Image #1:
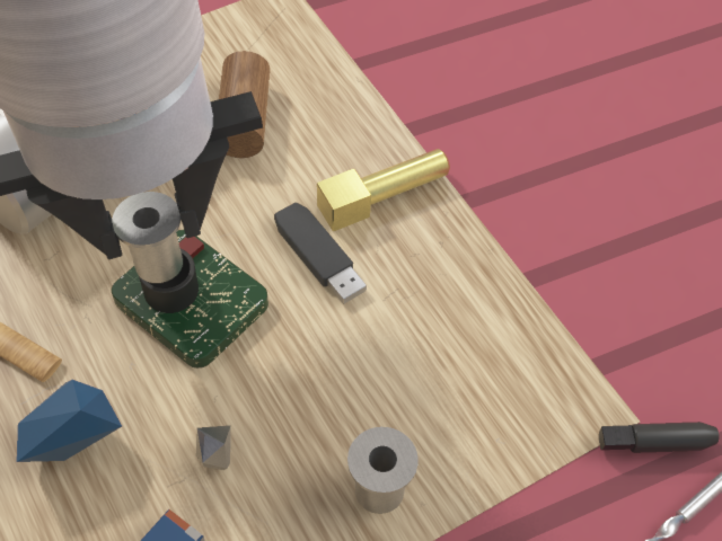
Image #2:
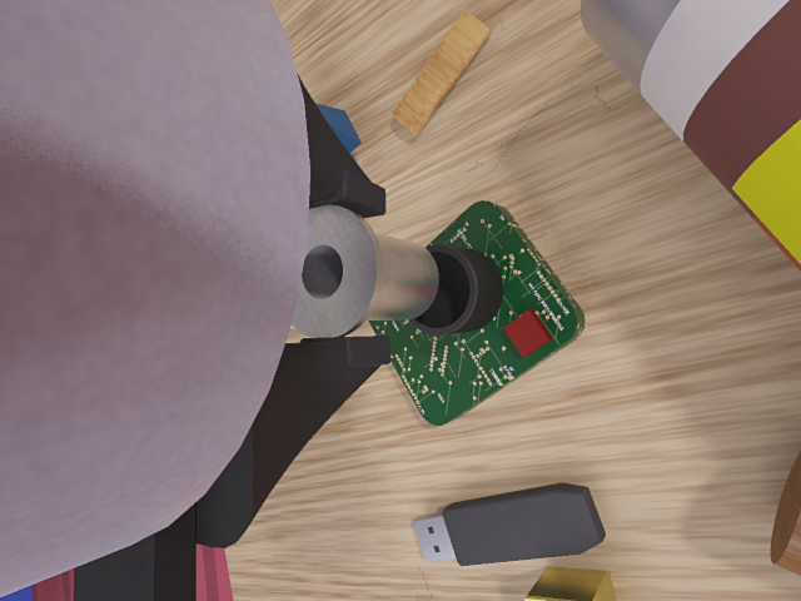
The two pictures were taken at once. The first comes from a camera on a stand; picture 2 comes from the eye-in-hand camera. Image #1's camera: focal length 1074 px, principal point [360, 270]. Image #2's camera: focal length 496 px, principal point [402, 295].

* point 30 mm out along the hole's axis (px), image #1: [156, 224]
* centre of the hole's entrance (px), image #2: [435, 290]
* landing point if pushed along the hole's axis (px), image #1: [162, 276]

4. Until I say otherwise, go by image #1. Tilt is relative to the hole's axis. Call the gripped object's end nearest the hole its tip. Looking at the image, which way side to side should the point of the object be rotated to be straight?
Left
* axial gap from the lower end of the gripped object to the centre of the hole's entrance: 9.1 mm
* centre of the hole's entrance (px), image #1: [166, 268]

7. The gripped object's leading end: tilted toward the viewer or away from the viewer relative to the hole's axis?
toward
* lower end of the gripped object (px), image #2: [403, 280]
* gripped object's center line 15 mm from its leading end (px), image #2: [366, 276]
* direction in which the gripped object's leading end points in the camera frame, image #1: [0.01, 0.58, 0.82]
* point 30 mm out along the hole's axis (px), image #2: [358, 288]
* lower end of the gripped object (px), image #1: [159, 263]
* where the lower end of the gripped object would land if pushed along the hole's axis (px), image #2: [424, 281]

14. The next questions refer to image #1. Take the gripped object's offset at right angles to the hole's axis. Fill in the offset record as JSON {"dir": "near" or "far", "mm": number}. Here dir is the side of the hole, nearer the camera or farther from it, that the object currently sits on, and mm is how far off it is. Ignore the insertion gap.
{"dir": "near", "mm": 3.2}

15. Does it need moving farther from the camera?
Yes.
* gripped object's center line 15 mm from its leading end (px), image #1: [152, 240]

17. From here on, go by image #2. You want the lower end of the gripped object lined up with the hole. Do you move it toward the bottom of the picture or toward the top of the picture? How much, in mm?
2.0 mm down

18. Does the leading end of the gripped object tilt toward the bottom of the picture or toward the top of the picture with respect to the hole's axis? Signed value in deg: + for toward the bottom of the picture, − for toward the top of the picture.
2

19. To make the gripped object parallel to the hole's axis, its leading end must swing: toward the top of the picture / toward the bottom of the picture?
up
